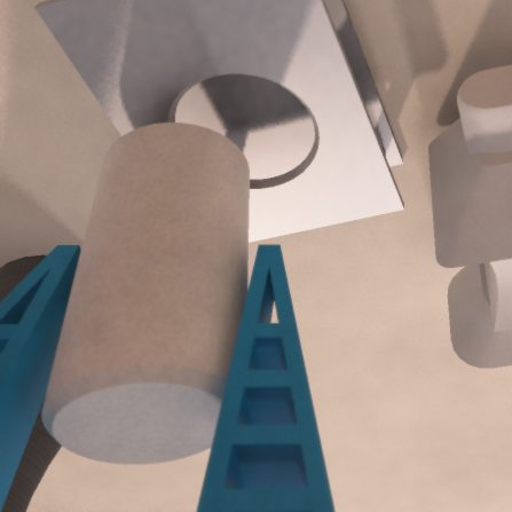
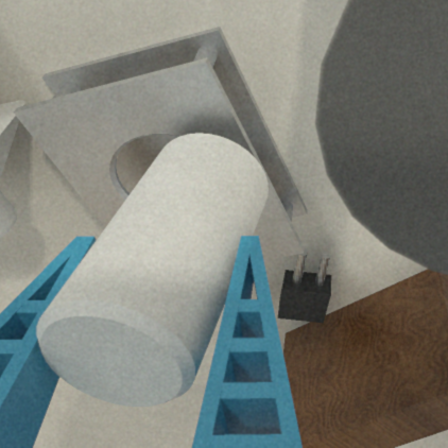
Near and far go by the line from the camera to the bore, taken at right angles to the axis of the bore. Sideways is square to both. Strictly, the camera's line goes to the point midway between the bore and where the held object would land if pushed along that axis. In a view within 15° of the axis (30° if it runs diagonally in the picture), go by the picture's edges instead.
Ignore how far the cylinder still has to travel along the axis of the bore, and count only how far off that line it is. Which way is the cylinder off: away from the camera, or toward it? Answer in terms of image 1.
away

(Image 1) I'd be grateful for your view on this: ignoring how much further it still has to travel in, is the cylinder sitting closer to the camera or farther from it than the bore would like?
farther

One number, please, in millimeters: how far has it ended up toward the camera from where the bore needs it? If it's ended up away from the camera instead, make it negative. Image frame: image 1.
-10.0 mm

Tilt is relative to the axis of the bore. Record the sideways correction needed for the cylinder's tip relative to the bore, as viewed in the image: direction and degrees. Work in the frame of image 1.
Right, 8.9°

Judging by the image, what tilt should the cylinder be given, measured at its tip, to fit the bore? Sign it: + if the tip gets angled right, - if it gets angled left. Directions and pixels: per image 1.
8.9°

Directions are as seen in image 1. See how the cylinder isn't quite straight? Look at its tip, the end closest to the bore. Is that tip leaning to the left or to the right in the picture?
Left

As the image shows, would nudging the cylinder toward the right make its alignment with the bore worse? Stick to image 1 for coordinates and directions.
No

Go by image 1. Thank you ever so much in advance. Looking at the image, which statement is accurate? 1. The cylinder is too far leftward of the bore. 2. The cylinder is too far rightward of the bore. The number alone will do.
1
